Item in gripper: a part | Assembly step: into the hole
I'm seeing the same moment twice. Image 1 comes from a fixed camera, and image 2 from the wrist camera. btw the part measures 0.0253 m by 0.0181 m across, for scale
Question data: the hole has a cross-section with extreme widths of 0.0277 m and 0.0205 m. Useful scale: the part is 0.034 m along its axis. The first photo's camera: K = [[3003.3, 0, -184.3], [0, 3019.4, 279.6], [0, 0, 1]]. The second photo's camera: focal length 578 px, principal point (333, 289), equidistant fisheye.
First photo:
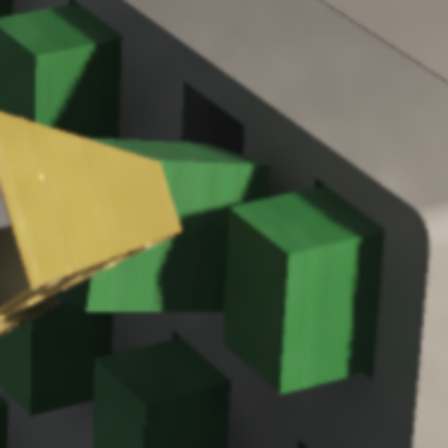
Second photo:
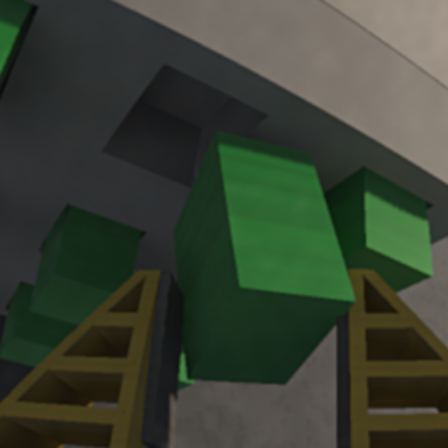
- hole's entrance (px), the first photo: (210, 175)
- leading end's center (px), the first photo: (226, 227)
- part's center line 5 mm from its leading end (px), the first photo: (203, 226)
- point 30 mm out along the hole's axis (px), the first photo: (59, 209)
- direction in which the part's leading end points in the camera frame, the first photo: [0.86, 0.01, 0.52]
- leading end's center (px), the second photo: (238, 192)
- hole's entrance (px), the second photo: (178, 133)
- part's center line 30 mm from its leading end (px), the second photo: (262, 324)
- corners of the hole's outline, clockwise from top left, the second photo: (164, 63), (268, 115), (191, 188), (100, 151)
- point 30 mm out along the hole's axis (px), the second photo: (152, 281)
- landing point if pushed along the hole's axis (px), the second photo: (241, 169)
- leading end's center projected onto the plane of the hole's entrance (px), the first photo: (254, 220)
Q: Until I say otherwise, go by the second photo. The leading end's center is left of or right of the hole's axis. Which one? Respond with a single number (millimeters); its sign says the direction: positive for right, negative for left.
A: 12.6
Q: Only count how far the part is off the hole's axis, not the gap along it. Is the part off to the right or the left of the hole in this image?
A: The right
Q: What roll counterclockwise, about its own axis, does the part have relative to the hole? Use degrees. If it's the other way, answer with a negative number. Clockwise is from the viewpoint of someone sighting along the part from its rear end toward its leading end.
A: 11
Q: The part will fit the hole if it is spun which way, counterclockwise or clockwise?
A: clockwise
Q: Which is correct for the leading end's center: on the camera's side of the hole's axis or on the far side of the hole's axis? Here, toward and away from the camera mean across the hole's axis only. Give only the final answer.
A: far side
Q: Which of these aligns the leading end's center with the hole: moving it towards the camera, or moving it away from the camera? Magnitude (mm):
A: towards, 8.2 mm
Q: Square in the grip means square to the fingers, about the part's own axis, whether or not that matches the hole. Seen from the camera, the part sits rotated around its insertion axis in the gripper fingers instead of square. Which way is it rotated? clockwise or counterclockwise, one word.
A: clockwise
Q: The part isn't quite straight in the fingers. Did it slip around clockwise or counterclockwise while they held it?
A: It slipped around clockwise, 28 degrees.
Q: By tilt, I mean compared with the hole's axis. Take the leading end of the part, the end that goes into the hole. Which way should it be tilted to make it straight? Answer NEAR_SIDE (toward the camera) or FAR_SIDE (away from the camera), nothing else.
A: NEAR_SIDE
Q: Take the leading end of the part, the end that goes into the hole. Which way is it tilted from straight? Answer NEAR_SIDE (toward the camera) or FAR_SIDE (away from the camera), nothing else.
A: FAR_SIDE
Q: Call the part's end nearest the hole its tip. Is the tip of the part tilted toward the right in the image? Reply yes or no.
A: no
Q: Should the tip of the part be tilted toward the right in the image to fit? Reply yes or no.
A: yes
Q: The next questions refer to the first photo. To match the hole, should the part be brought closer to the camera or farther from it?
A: Farther
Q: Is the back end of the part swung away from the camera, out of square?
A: No
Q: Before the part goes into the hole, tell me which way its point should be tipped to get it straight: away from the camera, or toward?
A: Toward
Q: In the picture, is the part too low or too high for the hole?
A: It's too low in the picture.
